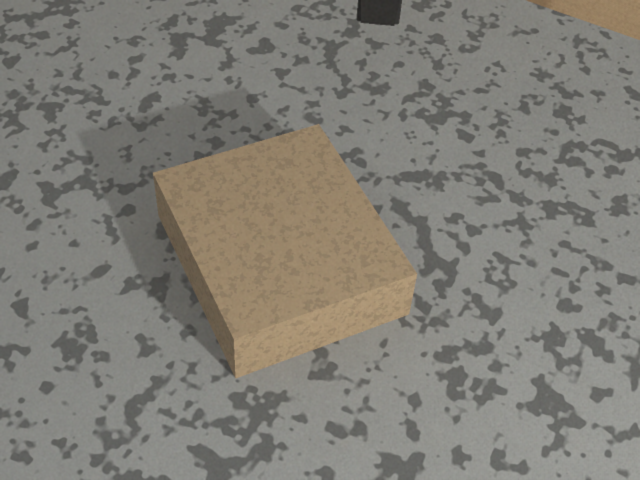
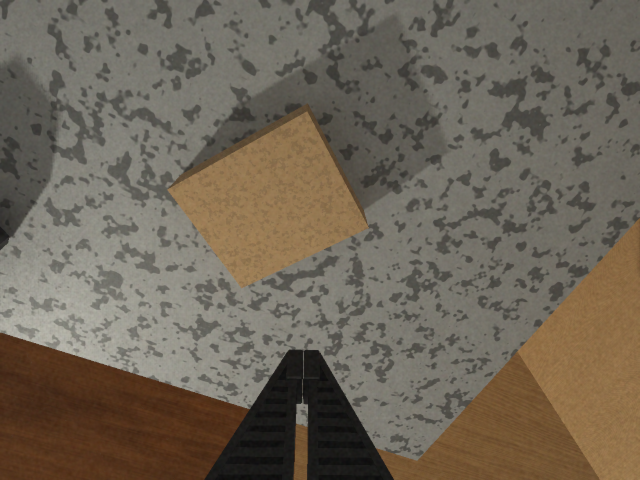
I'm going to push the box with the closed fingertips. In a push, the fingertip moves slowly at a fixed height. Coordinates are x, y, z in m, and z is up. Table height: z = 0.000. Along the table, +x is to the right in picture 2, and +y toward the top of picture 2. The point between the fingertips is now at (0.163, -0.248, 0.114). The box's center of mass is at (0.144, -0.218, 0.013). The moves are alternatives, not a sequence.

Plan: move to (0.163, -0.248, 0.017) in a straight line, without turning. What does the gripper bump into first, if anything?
The box

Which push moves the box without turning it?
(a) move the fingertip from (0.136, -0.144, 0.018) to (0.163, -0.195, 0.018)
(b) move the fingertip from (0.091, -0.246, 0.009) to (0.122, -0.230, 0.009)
(b)

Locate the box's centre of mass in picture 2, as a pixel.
(272, 200)

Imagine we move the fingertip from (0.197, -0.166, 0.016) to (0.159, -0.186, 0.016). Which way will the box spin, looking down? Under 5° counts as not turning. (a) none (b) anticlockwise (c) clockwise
b

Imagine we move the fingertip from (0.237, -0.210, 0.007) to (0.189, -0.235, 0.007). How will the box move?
It slides, and turns clockwise by about 15° (seen from above).

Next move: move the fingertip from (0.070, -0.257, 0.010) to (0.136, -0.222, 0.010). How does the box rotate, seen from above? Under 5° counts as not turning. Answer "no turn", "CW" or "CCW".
no turn

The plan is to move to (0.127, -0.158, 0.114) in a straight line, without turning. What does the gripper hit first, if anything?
Nothing

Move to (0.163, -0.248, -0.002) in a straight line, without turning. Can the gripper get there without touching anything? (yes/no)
no
